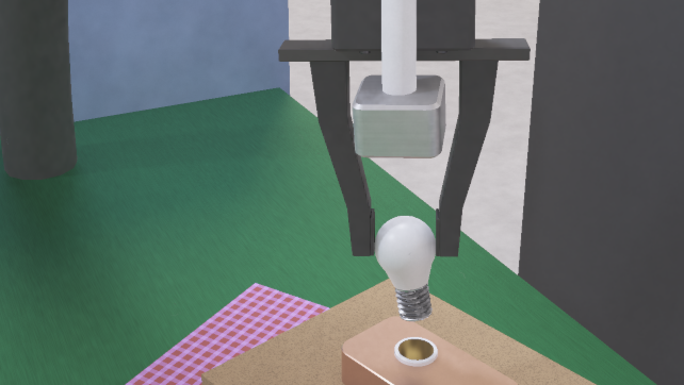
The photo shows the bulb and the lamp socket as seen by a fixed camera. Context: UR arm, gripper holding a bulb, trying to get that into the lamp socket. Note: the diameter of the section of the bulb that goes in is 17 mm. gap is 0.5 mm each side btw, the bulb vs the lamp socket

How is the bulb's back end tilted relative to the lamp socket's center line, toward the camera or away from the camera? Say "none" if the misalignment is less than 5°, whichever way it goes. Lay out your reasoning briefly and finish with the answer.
If it were straight, the bulb would be seen about 56° from end-on
It's seen about 64° from end-on
Its back end leans 64 - 56 = 8° away from the camera, so its leading end points toward the camera
Answer: Away
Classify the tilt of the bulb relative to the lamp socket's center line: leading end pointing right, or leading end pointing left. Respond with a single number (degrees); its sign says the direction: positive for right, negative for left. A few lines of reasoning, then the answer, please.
Leading end at [416, 314]
50 mm back along its center line: [400, 219]
If it were straight, that would be at [419, 224]
The difference has a component of 18.5 px left
At about 2.09 px/mm, that's 18.5 / 2.09 = 8.9 mm
Its back end leans asin(8.9 / 50) = 10° that way, so its leading end points right
Answer: 10
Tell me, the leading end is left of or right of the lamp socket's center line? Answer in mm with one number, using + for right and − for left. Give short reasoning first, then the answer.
Leading end at [416, 314], lamp socket at [416, 349]
Gap along the axis ≈ 20.2 mm
Pushed straight in, it lands at [414, 348]
Its miss has a component of 1.2 px left
Scale that way ≈ 2.0 px/mm
Offset = 1.2 / 2.0 = 0.6 mm
Answer: -0.6
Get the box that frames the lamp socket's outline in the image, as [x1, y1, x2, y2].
[398, 338, 433, 360]
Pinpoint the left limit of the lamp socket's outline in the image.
[398, 348]
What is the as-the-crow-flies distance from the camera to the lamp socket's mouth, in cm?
49.8 cm
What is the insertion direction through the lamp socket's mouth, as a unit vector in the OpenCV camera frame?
[-0.01, 0.93, 0.36]
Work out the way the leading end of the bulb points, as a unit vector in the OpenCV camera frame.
[0.16, 0.96, 0.22]
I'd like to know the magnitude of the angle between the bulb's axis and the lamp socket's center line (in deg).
13°
